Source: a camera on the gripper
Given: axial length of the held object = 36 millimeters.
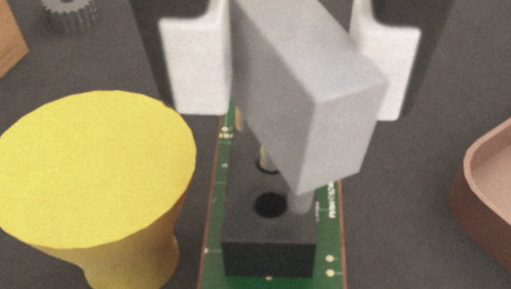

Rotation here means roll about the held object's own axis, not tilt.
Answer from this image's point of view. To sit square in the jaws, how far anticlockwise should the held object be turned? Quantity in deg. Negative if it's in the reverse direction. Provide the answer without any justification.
-30

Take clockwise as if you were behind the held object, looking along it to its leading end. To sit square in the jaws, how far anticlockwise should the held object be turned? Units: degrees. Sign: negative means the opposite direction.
-30

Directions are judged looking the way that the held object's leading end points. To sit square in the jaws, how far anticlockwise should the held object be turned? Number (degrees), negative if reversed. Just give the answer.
-30

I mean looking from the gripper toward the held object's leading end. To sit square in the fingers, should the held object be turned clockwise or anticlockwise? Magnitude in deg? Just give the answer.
clockwise, 30°
